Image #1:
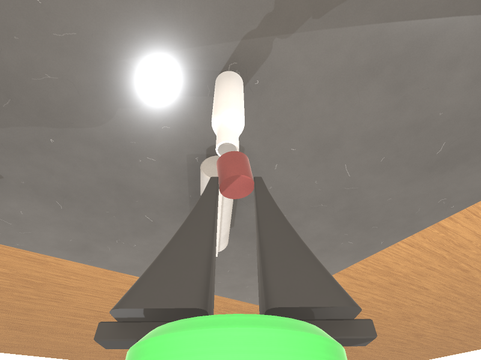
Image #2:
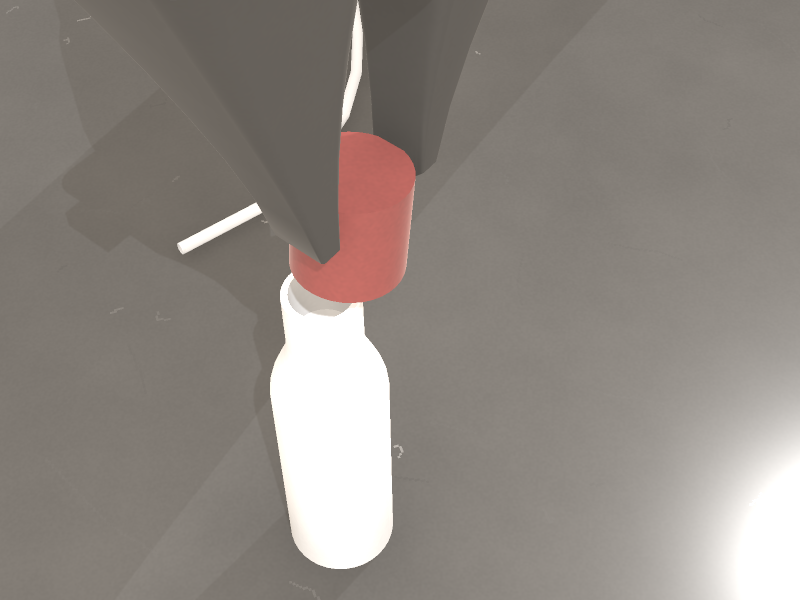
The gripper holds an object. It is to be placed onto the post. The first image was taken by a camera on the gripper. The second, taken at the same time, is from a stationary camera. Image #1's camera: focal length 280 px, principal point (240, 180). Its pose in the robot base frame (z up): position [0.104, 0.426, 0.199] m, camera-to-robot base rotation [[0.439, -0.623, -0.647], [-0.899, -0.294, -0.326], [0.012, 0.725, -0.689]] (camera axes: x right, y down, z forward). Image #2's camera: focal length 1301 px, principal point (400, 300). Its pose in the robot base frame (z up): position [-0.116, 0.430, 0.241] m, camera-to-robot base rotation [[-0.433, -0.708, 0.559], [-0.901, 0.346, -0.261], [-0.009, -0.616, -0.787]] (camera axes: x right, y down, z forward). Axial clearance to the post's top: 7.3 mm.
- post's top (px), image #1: (227, 150)
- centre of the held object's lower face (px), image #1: (232, 163)
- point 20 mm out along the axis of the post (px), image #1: (226, 175)
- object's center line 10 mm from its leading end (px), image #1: (235, 175)
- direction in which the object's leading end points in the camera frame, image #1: [-0.14, -0.72, 0.68]
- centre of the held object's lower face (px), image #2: (347, 261)
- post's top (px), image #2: (321, 292)
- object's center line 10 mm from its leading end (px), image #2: (350, 214)
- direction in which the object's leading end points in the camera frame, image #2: [-0.07, 0.69, 0.72]
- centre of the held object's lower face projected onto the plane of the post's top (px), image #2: (349, 290)
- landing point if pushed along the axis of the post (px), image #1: (232, 154)
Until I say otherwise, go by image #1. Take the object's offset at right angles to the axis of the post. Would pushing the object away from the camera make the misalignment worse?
Yes
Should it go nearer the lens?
Yes
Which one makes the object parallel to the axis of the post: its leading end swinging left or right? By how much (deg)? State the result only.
7° right
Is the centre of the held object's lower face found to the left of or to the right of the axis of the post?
right
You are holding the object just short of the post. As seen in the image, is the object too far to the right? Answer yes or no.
Yes
